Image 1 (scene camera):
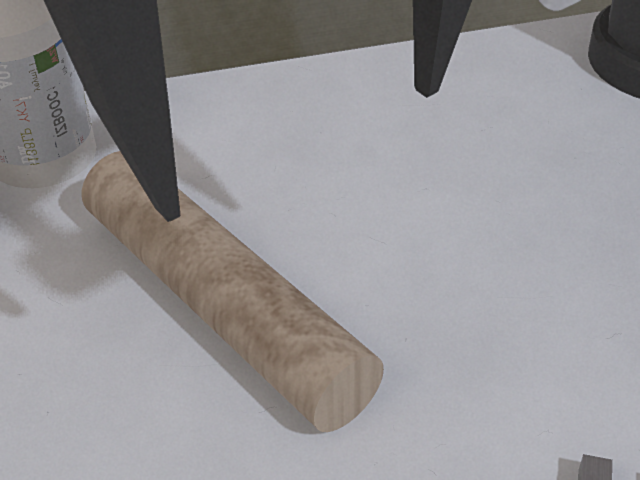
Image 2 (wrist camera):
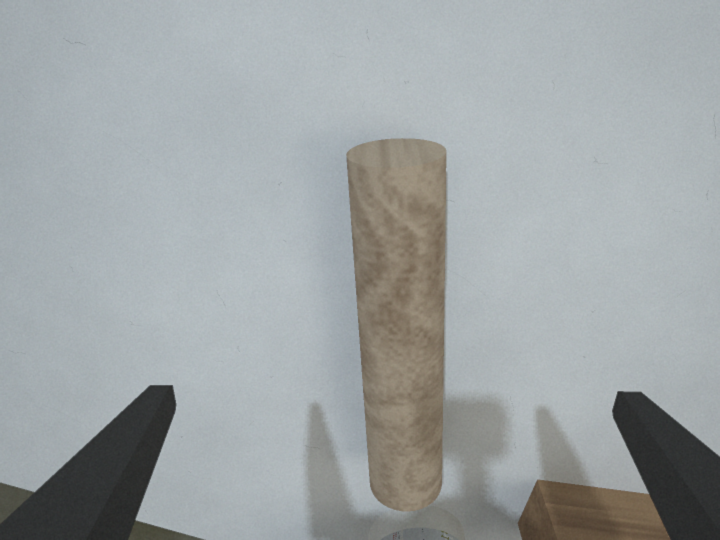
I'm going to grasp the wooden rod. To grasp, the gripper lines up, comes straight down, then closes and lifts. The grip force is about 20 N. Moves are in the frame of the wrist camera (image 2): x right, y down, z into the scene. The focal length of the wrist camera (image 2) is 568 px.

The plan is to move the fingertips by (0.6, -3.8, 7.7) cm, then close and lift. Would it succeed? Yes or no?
No

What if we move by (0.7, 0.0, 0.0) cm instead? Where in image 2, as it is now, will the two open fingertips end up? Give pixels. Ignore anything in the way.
(203, 394) and (643, 401)
